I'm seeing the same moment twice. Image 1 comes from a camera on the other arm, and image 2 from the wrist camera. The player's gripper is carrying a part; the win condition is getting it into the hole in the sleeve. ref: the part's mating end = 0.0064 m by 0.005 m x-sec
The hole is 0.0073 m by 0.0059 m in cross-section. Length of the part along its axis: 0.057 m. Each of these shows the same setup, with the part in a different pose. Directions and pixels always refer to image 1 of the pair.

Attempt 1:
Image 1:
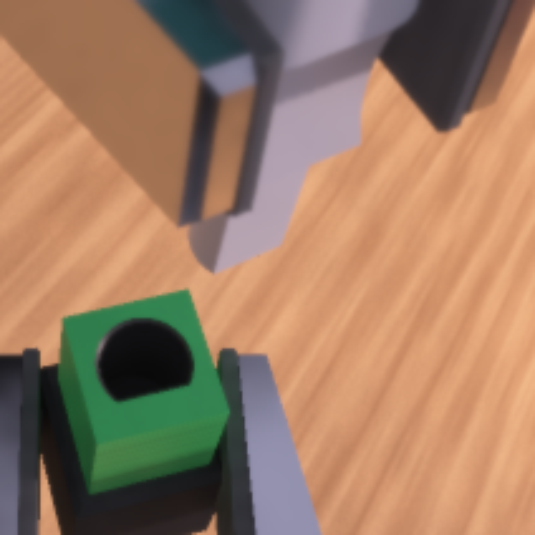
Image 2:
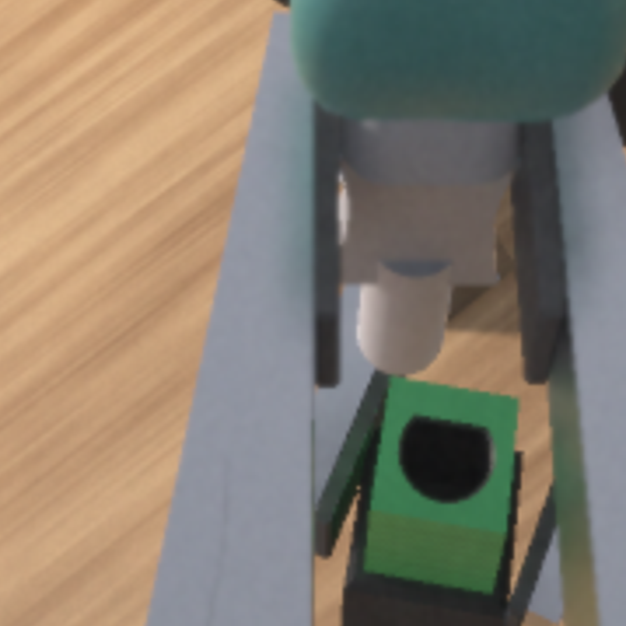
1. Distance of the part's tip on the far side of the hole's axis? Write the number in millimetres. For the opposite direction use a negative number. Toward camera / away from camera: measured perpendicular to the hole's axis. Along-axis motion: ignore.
3
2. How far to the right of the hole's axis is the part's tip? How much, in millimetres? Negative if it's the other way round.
4
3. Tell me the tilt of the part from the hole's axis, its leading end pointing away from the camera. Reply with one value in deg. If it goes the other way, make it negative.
1
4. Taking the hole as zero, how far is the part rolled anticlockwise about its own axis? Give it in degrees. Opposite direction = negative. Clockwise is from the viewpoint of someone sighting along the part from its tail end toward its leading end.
10
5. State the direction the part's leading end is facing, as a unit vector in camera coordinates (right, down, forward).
[-0.04, 0.55, 0.83]

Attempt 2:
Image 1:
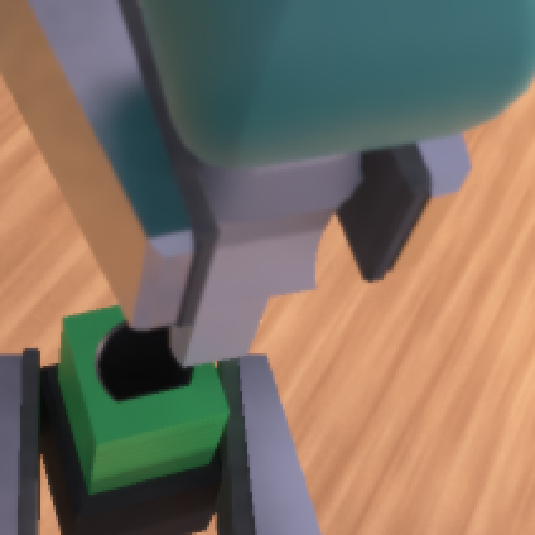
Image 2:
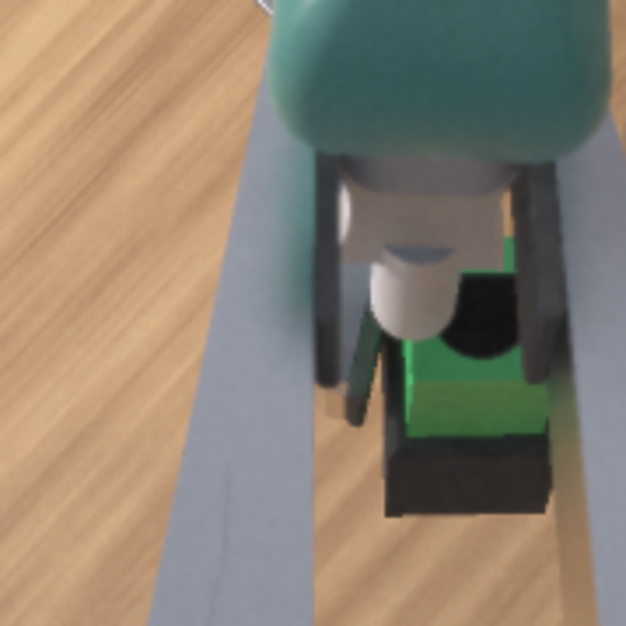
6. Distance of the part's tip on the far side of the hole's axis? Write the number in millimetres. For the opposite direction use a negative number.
3
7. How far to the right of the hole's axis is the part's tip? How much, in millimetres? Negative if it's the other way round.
4
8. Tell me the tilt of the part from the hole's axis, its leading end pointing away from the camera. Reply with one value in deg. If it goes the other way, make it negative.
0
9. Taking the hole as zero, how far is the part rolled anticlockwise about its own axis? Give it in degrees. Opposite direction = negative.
-4
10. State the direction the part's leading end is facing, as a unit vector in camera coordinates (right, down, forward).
[-0.05, 0.56, 0.83]
